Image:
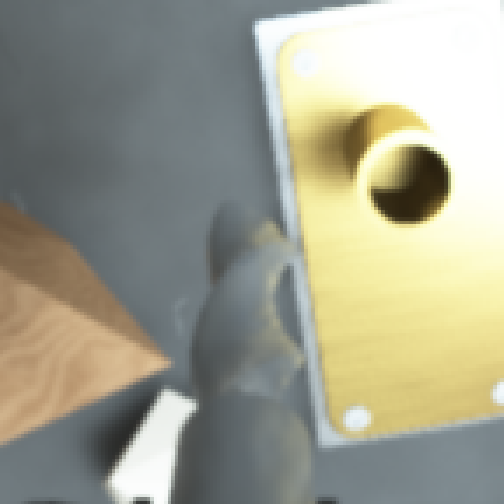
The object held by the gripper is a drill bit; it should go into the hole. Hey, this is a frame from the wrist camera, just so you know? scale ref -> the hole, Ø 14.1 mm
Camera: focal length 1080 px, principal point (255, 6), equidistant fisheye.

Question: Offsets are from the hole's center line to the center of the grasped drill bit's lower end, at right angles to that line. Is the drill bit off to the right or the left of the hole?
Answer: It's off to the left.
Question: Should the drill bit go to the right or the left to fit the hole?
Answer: It should go to the right.
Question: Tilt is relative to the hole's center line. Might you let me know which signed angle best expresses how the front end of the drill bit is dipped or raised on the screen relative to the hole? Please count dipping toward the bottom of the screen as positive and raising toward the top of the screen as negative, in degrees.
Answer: -4°
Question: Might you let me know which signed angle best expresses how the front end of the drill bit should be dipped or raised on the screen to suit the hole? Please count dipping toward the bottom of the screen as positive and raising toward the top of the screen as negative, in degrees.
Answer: +4°
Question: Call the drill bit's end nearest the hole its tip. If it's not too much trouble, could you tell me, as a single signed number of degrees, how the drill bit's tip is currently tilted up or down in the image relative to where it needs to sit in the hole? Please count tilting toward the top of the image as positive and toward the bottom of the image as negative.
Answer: +4°
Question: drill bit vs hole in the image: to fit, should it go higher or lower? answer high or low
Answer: low
